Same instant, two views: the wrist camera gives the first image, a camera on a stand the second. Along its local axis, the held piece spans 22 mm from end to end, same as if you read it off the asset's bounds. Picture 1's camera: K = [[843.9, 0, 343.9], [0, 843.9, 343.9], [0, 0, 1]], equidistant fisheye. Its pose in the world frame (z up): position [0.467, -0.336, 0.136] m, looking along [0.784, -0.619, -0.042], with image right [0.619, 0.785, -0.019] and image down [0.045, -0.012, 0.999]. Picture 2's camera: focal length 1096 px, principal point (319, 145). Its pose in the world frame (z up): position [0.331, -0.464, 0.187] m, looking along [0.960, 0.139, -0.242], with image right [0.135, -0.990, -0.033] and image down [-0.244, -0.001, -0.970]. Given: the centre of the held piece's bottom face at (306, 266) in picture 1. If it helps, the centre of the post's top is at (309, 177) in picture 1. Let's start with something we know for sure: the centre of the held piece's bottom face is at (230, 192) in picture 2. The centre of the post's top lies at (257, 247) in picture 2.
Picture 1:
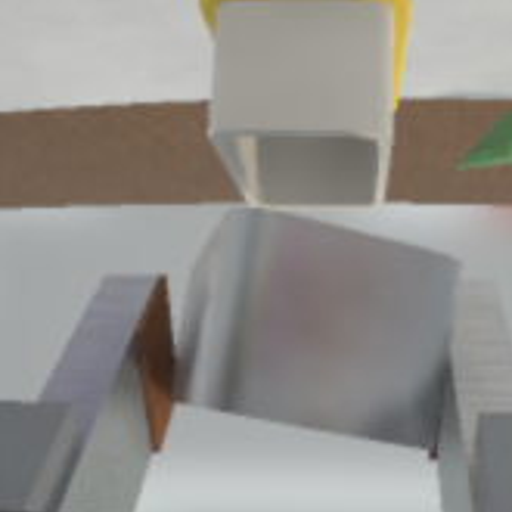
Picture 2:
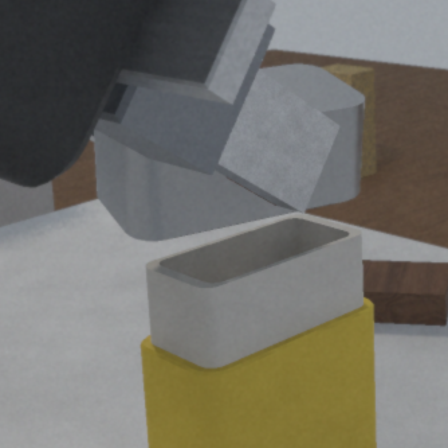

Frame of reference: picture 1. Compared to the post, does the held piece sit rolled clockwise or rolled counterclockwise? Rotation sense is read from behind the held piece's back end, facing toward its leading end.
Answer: Clockwise

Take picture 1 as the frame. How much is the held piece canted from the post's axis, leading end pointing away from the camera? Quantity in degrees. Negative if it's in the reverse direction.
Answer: +3.3

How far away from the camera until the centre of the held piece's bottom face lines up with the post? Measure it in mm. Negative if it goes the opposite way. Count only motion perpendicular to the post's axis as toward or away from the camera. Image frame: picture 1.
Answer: +6.6

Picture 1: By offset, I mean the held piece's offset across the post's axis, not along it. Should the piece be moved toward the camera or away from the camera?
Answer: away from the camera

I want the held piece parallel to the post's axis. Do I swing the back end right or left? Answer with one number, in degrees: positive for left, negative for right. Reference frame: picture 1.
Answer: -9.6

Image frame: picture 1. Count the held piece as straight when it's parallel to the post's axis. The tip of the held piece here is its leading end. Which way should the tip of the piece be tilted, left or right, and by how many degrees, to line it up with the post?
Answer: Left, 9.6 degrees

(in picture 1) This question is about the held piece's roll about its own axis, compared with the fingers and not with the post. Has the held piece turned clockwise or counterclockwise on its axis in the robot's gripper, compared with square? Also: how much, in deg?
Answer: Clockwise, 16.4 deg
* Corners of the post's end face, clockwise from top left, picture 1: (203, 130), (394, 131), (382, 210), (251, 209)
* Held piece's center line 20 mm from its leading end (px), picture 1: (279, 409)
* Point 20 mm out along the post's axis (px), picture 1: (305, 311)
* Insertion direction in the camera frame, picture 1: [0.02, -1.00, 0.04]
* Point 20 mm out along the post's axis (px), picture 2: (253, 161)
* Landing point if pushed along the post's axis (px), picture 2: (233, 255)
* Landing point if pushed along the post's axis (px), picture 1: (309, 166)
